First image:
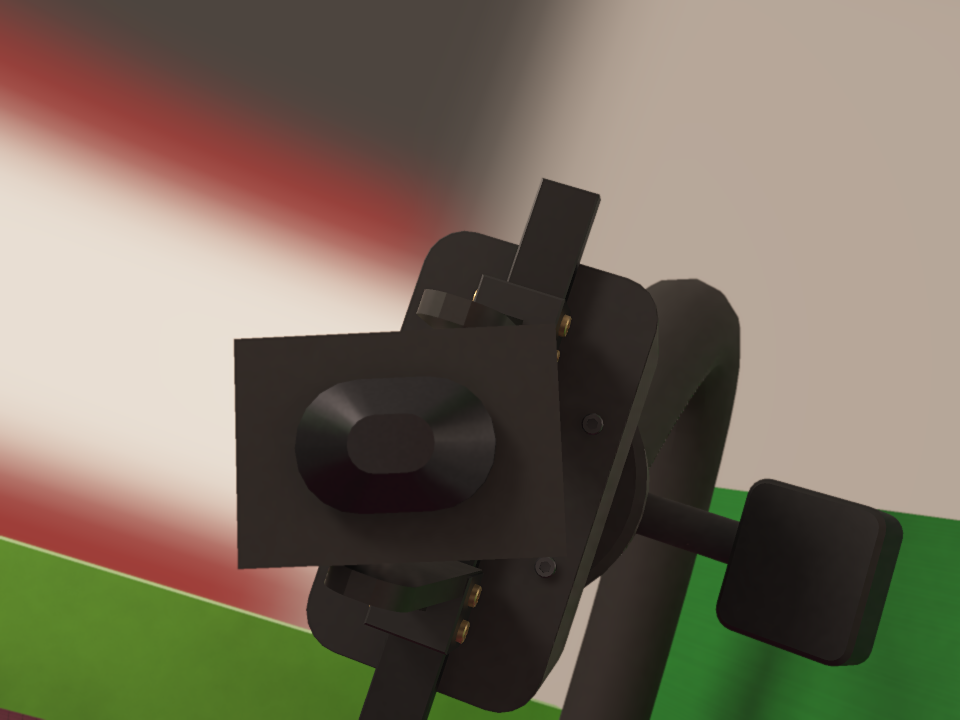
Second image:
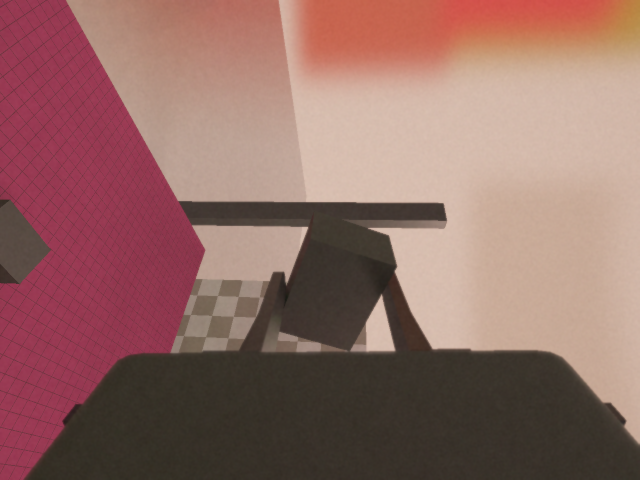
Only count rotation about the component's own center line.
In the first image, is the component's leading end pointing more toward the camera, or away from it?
toward
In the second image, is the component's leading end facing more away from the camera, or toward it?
away
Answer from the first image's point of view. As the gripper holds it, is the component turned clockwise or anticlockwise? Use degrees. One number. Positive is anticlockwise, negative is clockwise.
+21
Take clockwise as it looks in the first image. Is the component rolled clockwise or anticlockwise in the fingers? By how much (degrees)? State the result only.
21° anticlockwise
